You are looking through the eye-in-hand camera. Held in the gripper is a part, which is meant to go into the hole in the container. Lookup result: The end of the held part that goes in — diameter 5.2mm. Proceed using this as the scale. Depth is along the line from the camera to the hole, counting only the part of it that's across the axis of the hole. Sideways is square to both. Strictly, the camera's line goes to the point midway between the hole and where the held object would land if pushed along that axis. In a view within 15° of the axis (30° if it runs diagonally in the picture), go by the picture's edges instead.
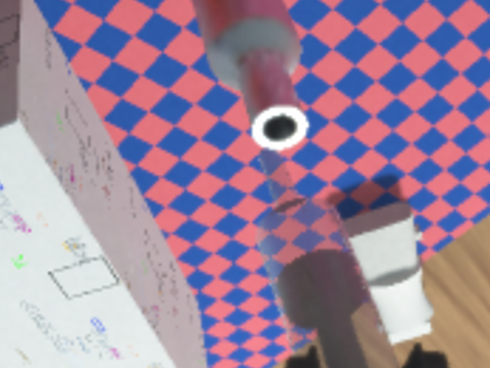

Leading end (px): (268, 154)
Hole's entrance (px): (279, 128)
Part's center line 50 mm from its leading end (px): (346, 362)
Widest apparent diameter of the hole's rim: 38 px
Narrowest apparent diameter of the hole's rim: 28 px
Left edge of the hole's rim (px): (261, 133)
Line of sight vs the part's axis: 45 deg
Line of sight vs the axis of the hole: 42 deg
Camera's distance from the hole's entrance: 16.9 cm
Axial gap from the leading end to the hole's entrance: 8.1 mm
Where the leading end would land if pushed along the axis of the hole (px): (260, 128)

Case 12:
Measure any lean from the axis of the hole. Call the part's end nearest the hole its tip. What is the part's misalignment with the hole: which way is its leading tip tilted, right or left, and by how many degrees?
Left, 4 degrees

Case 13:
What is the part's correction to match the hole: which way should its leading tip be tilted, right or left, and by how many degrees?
Right, 4 degrees

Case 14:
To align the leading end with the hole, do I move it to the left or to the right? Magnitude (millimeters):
Right, 3.7 mm

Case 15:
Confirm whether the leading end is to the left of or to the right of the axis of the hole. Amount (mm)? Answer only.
Left, 3.7 mm
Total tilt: 4 deg
